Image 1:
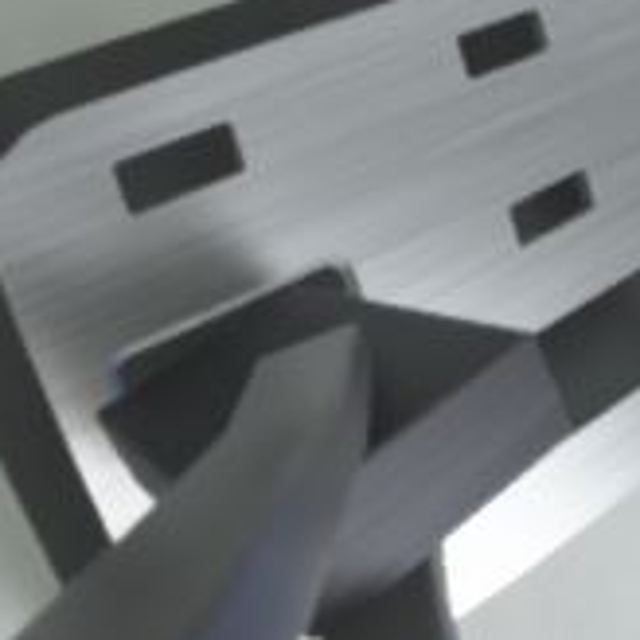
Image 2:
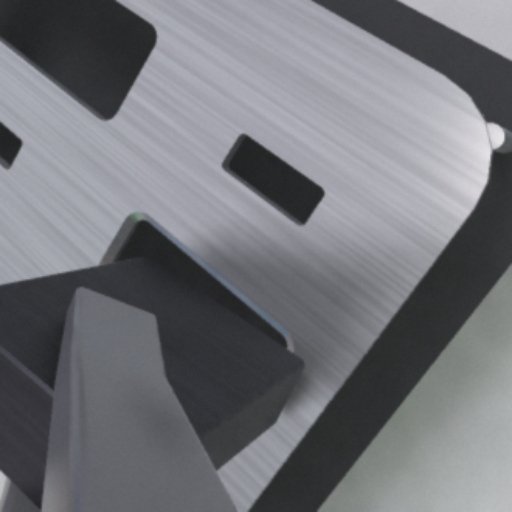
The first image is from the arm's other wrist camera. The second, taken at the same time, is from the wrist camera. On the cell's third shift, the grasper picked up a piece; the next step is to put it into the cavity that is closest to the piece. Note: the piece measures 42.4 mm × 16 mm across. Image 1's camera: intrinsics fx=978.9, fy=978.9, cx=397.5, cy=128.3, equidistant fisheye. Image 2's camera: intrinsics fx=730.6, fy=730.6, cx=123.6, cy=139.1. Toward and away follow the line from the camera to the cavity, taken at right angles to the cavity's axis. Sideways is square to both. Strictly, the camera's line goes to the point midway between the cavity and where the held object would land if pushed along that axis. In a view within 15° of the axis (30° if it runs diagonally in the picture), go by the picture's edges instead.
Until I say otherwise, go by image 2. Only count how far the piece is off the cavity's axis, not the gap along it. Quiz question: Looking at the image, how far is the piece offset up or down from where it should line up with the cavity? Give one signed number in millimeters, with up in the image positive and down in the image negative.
-6.8 mm
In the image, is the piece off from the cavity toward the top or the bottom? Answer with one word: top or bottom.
bottom
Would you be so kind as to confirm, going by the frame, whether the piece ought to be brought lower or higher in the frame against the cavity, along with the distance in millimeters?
Higher, 6.8 mm
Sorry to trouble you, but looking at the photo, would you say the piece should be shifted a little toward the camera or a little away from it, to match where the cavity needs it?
away
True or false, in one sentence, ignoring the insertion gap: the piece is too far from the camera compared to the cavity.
False, it is not too far from the camera.
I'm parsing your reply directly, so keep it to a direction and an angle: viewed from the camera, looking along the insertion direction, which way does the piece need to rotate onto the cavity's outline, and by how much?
clockwise 8°
